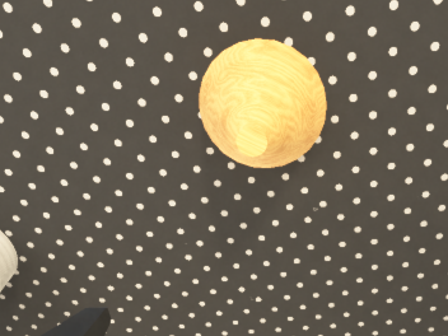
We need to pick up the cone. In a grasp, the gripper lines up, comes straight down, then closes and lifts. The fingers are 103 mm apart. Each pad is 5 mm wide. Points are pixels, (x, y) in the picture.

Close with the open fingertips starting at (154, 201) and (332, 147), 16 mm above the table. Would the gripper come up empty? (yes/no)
yes
